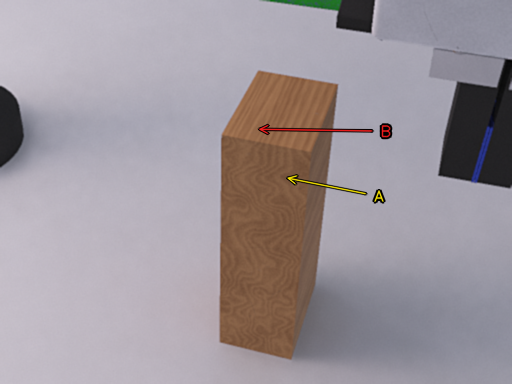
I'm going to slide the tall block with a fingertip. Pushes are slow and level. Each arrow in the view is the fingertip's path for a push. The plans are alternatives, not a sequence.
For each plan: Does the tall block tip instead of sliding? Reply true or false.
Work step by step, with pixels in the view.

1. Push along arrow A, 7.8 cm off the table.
Center of mass: (275, 220)
Path: (365, 193) to (288, 178)
The push is 7.8 cm up, and the edge of the base is 1.6 cm past the center of mass.
Tipping takes table friction over about 0.2, and most tables have more.
Answer: true

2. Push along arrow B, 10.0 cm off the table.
Center of mass: (275, 220)
Path: (371, 130) to (259, 129)
The push is 10.0 cm up, and the edge of the base is 1.8 cm past the center of mass.
Tipping takes table friction over about 0.2, and most tables have more.
Answer: true
